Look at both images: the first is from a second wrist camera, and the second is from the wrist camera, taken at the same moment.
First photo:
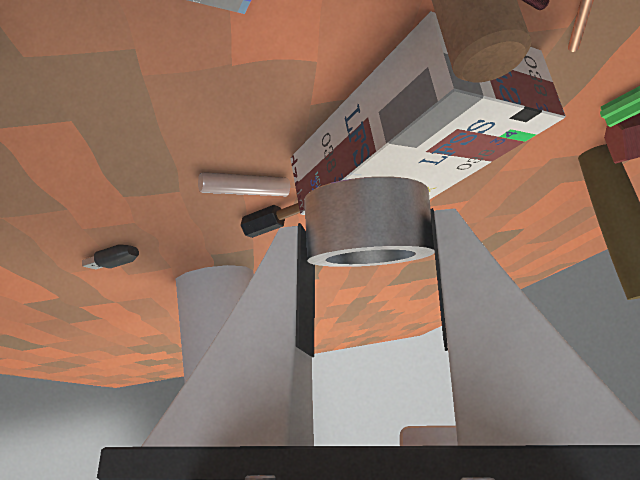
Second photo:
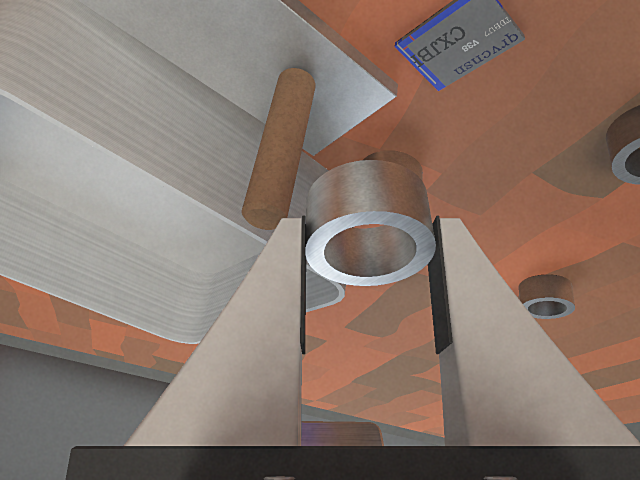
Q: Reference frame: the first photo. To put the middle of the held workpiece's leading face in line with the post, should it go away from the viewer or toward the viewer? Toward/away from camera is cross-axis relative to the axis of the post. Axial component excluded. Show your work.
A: The first photo: leading end at [365, 195], post at [493, 63]
The second photo: leading end at [366, 202], post at [263, 219]
Let g be the gap along the axis, d the offset away from the first photo's camera, and s the offset to the right in the first photo
s ≈ -29.9 mm
In the first photo it looks 15.8 mm out along the axis: 0.86 g + 0.5 d + 0.09 s = 15.8
In the second photo it looks -9.7 mm out along the axis: 0.85 g - 0.51 d + 0.15 s = -9.7
Solving: g = 7.9 mm, d = 23.4 mm
=> toward
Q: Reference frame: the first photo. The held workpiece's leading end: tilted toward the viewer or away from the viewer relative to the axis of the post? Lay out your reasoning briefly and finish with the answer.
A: If it were straight, the held workpiece would be seen about 69° from end-on
It's seen about 74° from end-on
Its tail end leans 74 - 69 = 5° away from the viewer, so its leading end points toward the viewer
=> toward
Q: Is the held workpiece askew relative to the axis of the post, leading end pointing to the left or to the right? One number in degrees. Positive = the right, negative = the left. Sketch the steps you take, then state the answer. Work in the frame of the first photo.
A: Leading end at [365, 195]
10 mm back along its center line: [369, 238]
If it were straight, that would be at [374, 236]
The difference has a component of 6.6 px to the left
At about 4.5 px/mm, that's 6.6 / 4.5 = 1.5 mm
Its tail end leans asin(1.5 / 10) = 9° that way, so its leading end points to the right
=> 9
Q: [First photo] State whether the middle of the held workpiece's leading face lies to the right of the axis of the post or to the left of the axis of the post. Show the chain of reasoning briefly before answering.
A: Leading end at [365, 195], post at [493, 63]
Gap along the axis ≈ 7.9 mm
Pushed straight on, it lands at [358, 164]
Its miss has a component of 153.0 px to the left
Scale that way ≈ 5.12 px/mm
Offset = 153.0 / 5.12 = 29.9 mm
=> left
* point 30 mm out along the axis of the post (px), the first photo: [547, 224]
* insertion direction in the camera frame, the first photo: [-0.17, -0.94, 0.30]
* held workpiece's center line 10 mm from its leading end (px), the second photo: [368, 236]
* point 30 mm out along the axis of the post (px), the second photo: [239, 315]
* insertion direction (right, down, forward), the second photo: [0.14, -0.84, 0.52]
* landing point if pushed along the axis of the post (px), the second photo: [369, 175]
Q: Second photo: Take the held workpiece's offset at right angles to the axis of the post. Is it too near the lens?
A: Yes
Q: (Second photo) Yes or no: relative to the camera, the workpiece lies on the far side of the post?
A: No
